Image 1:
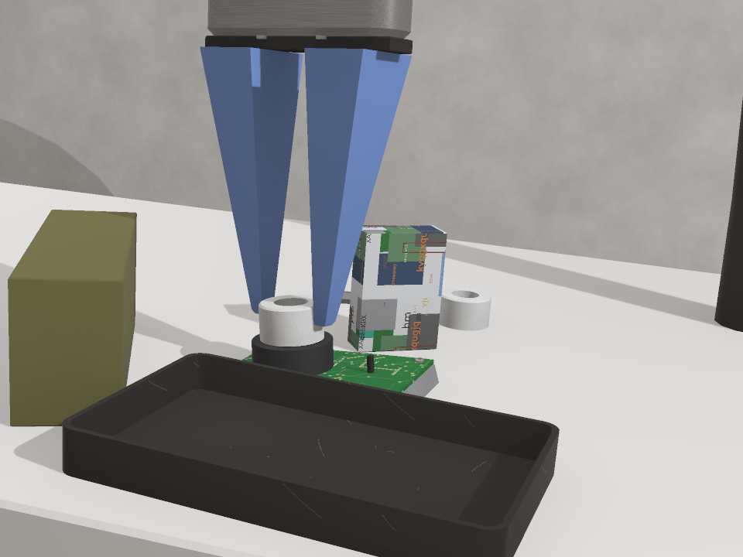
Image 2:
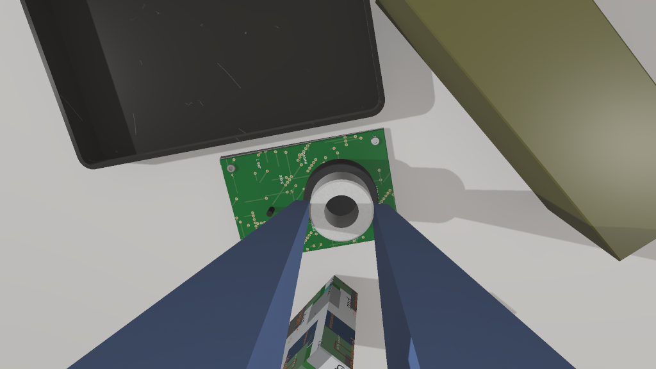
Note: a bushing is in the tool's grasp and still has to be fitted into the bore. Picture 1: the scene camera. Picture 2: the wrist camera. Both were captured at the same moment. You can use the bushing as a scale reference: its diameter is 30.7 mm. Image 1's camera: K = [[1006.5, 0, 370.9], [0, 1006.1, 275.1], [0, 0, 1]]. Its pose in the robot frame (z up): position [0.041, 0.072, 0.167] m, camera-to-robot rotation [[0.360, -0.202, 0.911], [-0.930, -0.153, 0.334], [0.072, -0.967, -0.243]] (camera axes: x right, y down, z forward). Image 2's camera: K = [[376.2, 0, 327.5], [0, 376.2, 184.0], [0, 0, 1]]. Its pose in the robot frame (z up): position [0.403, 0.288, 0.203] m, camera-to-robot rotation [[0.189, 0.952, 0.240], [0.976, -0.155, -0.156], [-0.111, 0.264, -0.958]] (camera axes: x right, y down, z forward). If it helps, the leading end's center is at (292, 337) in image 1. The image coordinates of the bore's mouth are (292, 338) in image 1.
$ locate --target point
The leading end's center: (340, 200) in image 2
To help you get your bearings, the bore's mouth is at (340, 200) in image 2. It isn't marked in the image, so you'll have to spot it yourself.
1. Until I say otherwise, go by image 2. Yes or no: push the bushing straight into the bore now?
Yes. It's lined up and straight, so push it straight in.
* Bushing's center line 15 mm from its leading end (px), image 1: (291, 307)
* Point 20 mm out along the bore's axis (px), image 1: (290, 297)
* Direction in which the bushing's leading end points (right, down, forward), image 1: [0.02, 0.98, 0.21]
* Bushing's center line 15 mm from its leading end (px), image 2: (341, 210)
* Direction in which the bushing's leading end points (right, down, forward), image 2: [0.01, -0.25, 0.97]
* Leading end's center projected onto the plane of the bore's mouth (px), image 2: (340, 200)
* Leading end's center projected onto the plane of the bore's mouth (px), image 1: (292, 338)

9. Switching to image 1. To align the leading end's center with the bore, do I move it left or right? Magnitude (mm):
0.0 mm
